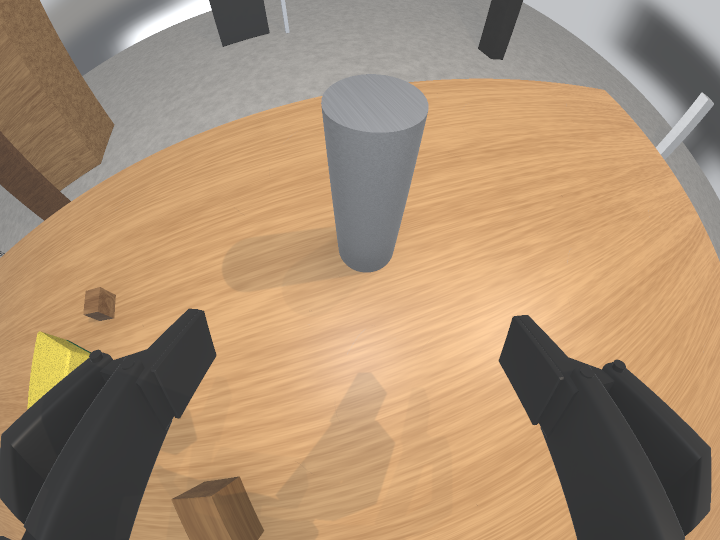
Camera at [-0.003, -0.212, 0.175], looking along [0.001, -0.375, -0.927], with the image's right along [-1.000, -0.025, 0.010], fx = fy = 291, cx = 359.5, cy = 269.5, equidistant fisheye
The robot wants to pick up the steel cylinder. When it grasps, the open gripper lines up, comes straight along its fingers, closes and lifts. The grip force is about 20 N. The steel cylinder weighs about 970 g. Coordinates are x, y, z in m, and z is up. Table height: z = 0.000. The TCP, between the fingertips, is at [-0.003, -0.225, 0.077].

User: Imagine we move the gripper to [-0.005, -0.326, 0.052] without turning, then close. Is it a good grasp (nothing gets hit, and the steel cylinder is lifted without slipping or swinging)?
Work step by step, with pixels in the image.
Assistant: Open fingertips: [273, 166] and [458, 170]
Their height above the table: 0.052 m
Way in: clear.
The fingers overlap it by 0.073 m from their tips.
Width at the pads: 0.036 m
Once gripped, the pads press on it head-on.
Weight: about 970 g
Center of mass: [369, 195]
The pads can hold that.
Answer: Yes

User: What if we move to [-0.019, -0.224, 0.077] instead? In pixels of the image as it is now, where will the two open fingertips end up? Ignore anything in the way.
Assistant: [248, 341] and [538, 340]

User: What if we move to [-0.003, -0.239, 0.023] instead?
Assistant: [259, 326] and [457, 330]

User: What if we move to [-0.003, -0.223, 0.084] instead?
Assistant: [201, 335] and [514, 341]

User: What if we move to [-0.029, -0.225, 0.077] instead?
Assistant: [278, 340] and [559, 335]

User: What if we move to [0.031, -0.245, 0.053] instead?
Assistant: [182, 296] and [405, 304]

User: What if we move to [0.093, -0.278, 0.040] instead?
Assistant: [131, 248] and [281, 247]

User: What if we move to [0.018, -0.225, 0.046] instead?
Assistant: [203, 341] and [431, 351]

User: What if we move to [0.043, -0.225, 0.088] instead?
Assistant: [109, 314] and [384, 336]
